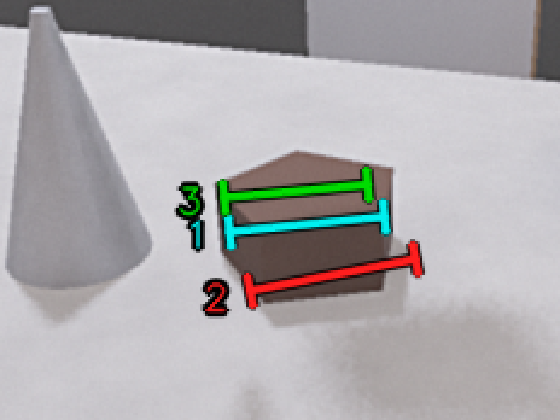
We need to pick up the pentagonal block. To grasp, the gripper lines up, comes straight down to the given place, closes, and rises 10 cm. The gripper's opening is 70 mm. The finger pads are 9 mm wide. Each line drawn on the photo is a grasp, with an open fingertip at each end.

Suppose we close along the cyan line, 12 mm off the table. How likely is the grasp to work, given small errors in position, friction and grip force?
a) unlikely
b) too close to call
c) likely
a
